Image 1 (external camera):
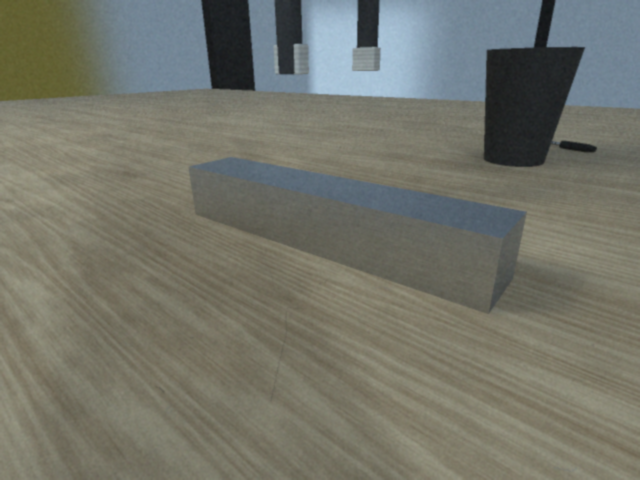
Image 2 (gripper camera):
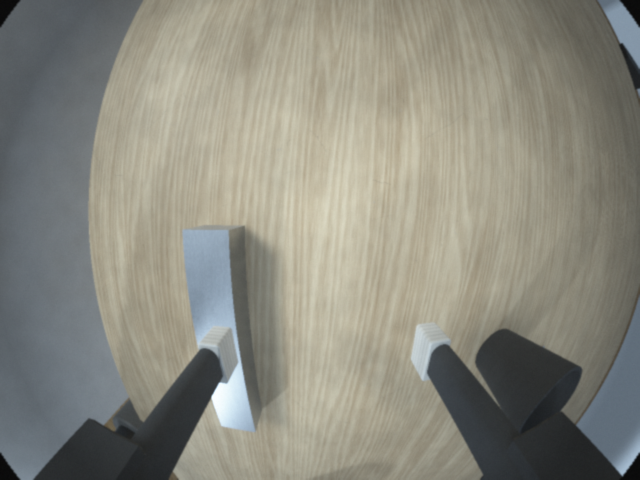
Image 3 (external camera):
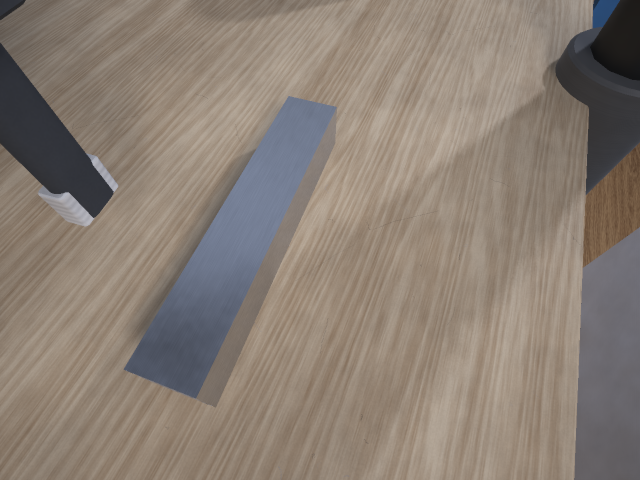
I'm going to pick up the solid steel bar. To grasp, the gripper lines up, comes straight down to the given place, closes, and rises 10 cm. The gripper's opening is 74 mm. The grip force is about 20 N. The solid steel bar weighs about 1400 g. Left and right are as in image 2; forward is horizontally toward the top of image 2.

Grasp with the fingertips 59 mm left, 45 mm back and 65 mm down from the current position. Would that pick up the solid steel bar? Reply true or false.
true
